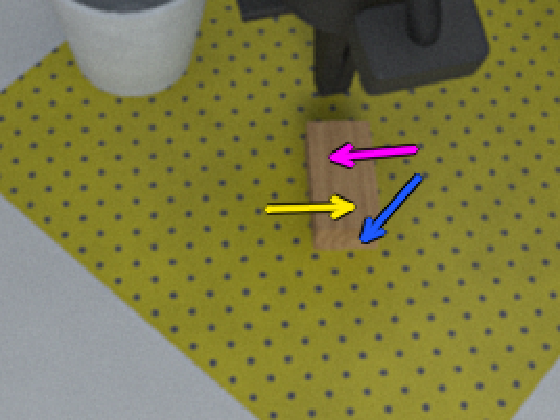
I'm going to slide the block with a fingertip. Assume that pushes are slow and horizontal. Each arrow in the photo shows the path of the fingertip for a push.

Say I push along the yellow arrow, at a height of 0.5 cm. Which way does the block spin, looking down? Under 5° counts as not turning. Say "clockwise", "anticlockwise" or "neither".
anticlockwise
